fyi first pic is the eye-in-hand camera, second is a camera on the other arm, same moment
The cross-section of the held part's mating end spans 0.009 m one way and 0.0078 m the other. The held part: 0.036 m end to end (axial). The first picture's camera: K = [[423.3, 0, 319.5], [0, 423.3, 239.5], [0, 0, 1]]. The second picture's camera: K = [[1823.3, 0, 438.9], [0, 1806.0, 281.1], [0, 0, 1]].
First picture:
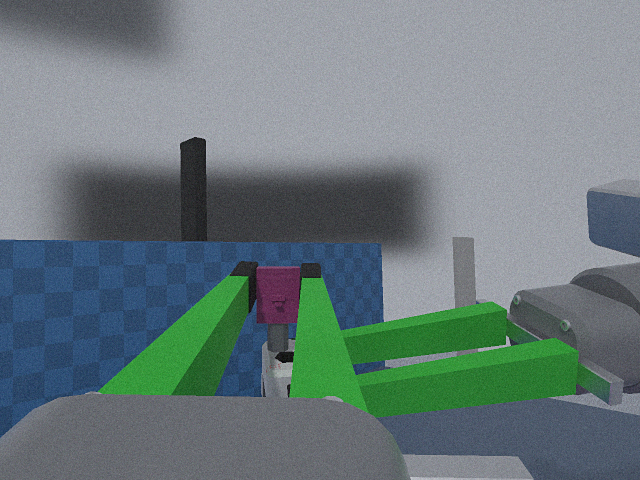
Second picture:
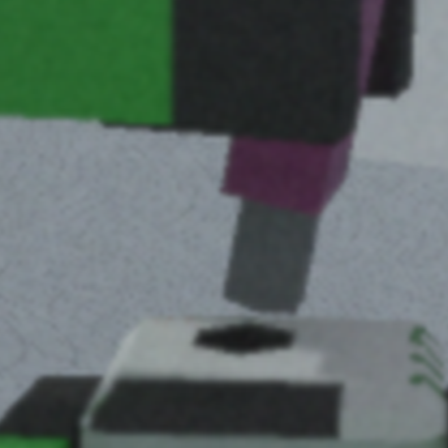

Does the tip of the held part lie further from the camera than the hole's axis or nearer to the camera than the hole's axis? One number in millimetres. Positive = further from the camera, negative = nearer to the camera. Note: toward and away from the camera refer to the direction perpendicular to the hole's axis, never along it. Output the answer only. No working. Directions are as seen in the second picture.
+3.9

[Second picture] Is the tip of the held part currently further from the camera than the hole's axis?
yes

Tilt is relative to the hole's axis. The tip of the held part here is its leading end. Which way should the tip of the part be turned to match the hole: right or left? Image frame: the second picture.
Right

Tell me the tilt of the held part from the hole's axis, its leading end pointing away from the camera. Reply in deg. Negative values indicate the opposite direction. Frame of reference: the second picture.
+1

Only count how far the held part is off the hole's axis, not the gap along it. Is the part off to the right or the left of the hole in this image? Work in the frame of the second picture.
The right

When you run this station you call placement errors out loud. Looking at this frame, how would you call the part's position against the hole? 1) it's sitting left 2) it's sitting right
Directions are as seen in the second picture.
2

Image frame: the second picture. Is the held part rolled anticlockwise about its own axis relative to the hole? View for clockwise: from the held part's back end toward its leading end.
no
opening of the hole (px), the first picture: (287, 356)
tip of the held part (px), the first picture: (278, 349)
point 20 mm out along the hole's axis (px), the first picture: (288, 312)
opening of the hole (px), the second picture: (244, 338)
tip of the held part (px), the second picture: (262, 301)
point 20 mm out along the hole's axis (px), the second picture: (244, 145)
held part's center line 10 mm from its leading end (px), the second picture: (281, 209)
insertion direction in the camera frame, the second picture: [-0.03, 0.96, 0.26]
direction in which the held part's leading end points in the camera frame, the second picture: [-0.21, 0.94, 0.26]
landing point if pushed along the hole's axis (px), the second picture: (262, 327)
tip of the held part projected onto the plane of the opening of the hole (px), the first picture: (278, 355)

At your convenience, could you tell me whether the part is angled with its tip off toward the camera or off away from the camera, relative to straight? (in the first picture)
Toward

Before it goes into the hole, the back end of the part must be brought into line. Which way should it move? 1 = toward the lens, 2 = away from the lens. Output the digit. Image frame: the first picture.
1

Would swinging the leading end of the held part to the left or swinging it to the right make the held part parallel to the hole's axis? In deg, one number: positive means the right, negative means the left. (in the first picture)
-1
